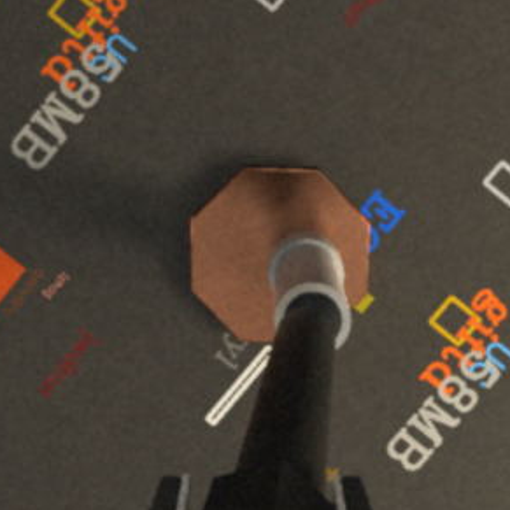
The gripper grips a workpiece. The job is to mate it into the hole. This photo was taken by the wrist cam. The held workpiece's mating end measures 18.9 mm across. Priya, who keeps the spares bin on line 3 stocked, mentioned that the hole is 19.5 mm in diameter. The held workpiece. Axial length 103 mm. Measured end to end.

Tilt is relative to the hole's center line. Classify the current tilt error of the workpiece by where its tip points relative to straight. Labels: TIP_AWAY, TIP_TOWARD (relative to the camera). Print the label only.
TIP_AWAY

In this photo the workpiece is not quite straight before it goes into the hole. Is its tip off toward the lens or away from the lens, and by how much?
Away from the lens, 4°

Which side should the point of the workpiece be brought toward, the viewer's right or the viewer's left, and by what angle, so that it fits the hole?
The viewer's left, 7°

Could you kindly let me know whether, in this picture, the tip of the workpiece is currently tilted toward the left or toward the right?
The tip is tilted toward the right.

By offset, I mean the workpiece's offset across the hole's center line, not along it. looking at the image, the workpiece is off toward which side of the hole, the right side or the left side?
the left side
